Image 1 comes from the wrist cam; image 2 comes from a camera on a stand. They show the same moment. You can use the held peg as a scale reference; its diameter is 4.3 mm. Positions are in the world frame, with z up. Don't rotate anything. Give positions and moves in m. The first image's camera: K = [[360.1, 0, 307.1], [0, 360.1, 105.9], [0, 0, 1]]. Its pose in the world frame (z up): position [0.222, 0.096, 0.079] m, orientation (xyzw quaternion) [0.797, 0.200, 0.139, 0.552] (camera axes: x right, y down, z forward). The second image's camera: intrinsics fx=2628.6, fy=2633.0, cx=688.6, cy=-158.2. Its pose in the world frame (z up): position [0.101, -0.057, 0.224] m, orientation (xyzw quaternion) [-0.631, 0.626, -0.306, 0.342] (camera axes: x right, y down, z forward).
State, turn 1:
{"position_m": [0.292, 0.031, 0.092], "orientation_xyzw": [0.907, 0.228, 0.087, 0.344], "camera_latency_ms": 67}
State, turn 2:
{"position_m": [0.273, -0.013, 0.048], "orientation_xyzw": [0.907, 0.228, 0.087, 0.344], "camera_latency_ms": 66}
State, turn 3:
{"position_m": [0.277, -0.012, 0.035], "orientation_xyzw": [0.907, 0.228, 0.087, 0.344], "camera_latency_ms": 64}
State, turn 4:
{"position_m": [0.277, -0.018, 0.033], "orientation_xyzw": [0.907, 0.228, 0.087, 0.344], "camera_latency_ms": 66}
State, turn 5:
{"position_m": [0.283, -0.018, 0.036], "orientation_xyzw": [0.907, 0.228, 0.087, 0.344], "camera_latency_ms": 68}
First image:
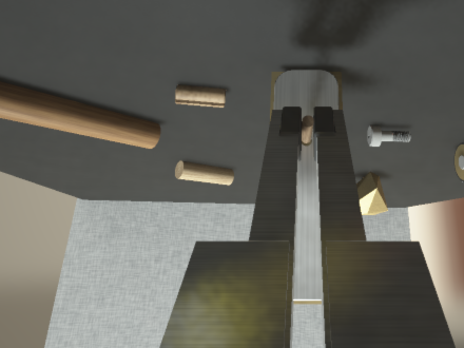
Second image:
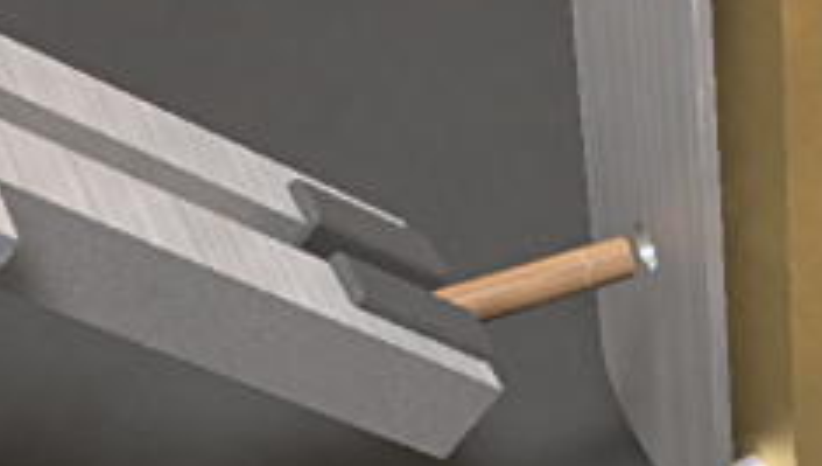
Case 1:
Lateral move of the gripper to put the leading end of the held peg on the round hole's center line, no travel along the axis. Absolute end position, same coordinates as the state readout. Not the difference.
[0.283, -0.018, 0.036]

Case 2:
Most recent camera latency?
68 ms
